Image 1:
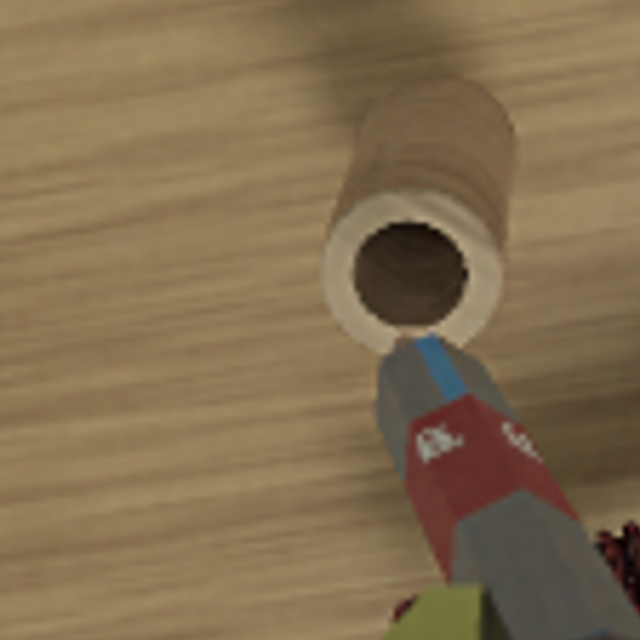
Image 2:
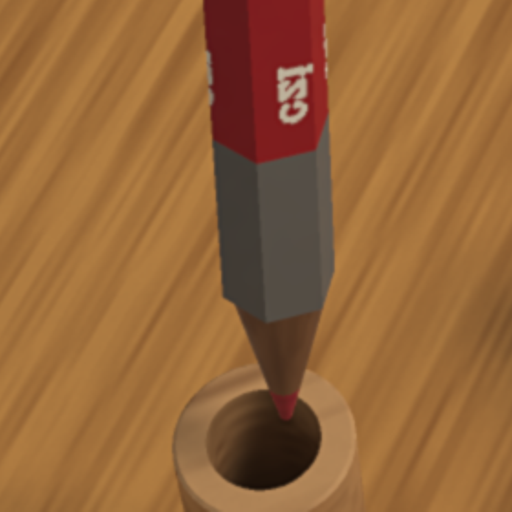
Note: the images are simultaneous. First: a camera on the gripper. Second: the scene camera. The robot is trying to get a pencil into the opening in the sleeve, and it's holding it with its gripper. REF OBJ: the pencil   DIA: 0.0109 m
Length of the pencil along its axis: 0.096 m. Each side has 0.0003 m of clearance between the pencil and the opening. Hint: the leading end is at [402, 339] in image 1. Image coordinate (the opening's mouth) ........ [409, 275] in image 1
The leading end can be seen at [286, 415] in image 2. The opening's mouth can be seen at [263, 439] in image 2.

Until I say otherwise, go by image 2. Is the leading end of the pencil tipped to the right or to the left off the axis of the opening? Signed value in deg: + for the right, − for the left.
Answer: -4
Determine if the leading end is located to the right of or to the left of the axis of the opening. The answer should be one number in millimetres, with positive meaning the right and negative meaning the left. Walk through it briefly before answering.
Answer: Leading end at [286, 415], opening at [263, 439]
Gap along the axis ≈ 7.8 mm
Pushed straight in, it lands at [292, 457]
Its miss has a component of 25.6 px to the right
Scale that way ≈ 10.22 px/mm
Offset = 25.6 / 10.22 = 2.5 mm
So: 2.5
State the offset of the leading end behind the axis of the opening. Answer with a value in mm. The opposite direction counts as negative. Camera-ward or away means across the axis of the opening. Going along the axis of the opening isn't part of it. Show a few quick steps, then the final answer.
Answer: Image 2: leading end at [286, 415], opening at [263, 439]
Image 1: leading end at [402, 339], opening at [409, 275]
Let g be the gap along the axis, d the offset away from image 2's camera, and s the offset to the right in image 2
s ≈ 2.5 mm
In image 2 it looks 1.8 mm out along the axis: 0.52 g + 0.85 d - 0.01 s = 1.8
In image 1 it looks 6.2 mm out along the axis: 0.37 g - 0.78 d + 0.51 s = 6.2
Solving: g = 7.8 mm, d = -2.6 mm
So: -2.6
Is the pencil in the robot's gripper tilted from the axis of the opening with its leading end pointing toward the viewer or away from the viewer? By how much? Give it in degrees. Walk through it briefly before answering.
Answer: If it were straight, the pencil would be seen about 32° from end-on
It's seen about 46° from end-on
Its rear end leans 46 - 32 = 14° away from the viewer, so its leading end points toward the viewer
So: toward, 14 deg
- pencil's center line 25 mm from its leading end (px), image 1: [442, 417]
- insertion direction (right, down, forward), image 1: [0.04, -0.32, 0.95]
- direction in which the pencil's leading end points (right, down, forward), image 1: [-0.18, -0.20, 0.96]
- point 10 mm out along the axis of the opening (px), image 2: [254, 384]
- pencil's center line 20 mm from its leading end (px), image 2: [277, 258]
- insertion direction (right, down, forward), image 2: [0.04, 0.67, 0.74]
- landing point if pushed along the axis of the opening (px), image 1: [408, 309]
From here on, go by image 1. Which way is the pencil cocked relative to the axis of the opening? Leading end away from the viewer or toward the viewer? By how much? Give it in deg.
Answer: away, 9 deg
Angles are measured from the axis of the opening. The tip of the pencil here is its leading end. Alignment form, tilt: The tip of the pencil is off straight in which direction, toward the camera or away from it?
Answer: The tip is off straight by 9° away from the camera.
